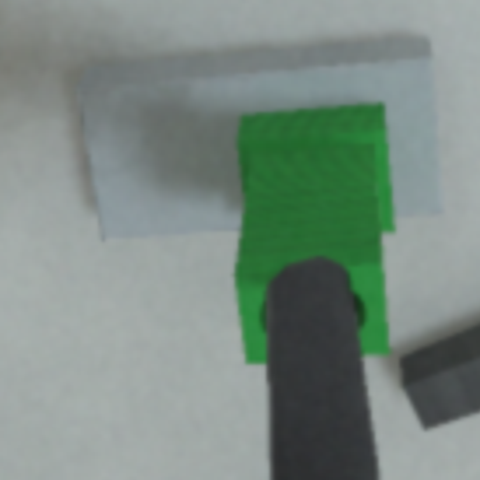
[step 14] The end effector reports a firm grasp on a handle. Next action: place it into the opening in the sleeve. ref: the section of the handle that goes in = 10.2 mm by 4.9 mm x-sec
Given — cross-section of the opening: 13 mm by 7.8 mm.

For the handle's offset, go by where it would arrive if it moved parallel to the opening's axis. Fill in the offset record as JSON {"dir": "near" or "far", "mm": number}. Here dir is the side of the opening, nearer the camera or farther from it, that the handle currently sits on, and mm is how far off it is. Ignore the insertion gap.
{"dir": "near", "mm": 6.9}
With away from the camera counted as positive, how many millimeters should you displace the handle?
6.9 mm
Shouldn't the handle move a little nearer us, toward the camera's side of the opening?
No
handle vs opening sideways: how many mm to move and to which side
0.9 mm, right
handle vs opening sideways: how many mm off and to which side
0.9 mm, left
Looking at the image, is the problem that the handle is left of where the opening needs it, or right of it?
It's left of it.
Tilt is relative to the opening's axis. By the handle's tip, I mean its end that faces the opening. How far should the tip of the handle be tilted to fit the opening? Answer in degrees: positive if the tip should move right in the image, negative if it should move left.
+3°
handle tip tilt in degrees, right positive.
-3
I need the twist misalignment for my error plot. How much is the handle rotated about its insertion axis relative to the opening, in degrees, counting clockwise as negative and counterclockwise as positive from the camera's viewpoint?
10°
